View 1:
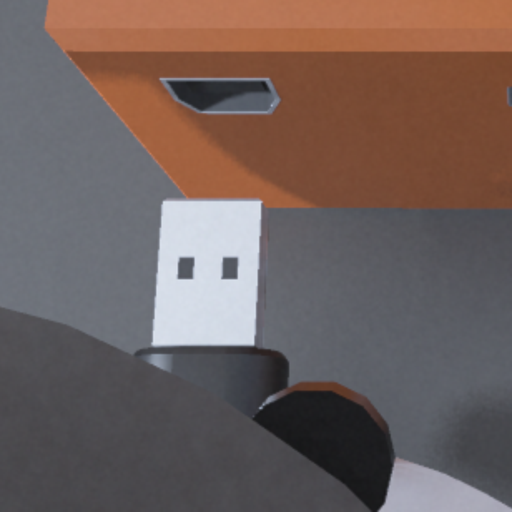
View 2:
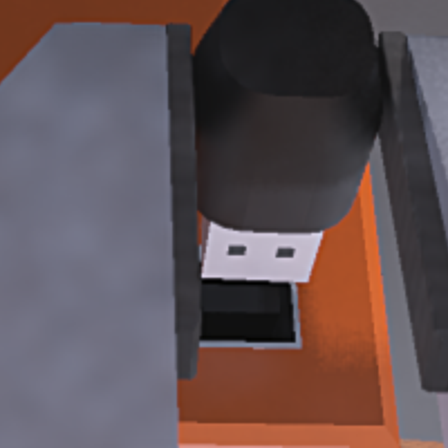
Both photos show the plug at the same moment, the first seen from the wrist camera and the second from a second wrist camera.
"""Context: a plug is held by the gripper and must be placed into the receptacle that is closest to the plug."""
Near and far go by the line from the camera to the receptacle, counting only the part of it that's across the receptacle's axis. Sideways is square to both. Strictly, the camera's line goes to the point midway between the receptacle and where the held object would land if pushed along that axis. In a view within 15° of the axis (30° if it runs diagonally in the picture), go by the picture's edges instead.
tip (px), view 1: [220, 207]
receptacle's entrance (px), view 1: [225, 96]
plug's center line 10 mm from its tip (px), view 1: [213, 328]
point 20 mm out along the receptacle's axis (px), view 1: [203, 332]
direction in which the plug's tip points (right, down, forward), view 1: [0.00, -0.95, 0.31]
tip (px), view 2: [252, 235]
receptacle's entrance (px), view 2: [241, 295]
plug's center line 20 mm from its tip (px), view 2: [279, 115]
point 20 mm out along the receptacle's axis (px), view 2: [270, 209]
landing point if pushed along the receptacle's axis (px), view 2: [240, 273]
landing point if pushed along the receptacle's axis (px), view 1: [229, 103]
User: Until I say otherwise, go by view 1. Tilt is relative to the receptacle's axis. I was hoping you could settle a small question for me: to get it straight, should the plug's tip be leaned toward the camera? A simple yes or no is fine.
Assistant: No
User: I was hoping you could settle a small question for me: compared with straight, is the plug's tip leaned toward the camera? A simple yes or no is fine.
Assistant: Yes
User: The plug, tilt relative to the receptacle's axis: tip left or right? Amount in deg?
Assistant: 2° left
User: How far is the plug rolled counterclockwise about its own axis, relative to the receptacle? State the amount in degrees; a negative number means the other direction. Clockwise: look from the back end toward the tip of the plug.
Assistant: -2
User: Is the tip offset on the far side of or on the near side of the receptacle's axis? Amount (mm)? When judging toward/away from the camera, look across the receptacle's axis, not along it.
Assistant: 2 mm to the far side
